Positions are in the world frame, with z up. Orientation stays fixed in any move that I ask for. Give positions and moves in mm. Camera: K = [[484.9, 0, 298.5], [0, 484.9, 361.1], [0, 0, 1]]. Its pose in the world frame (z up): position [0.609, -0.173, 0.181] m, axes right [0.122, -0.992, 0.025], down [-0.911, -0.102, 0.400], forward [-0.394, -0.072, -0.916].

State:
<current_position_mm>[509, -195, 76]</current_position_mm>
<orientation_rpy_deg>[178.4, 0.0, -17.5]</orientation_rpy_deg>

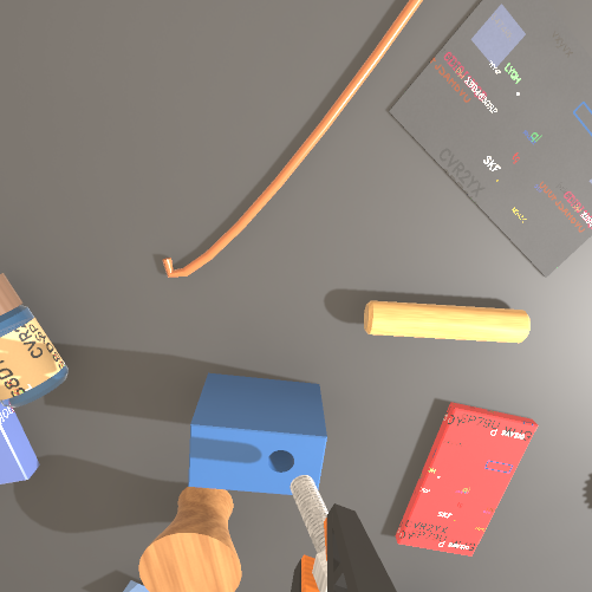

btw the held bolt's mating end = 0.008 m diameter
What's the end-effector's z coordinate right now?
76 mm
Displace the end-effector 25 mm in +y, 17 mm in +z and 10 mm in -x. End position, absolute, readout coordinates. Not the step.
[499, -170, 93]
